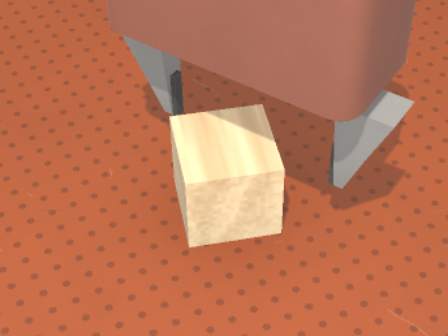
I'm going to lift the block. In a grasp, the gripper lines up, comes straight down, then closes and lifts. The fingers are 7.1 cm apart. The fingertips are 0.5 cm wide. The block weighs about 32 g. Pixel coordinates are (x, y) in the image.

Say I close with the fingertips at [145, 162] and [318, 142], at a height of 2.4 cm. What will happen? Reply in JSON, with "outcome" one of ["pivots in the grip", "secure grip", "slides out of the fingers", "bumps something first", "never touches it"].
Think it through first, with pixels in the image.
Way in: clear.
The fingers overlap it by 1.3 cm from their tips.
Width at the pads: 3.7 cm
Once gripped, the pads press on it head-on.
Weight: about 32 g
Center of mass: [225, 175], 0.7 cm horizontally from the middle of where it's gripped
The pads can hold that.
Answer: {"outcome": "secure grip"}
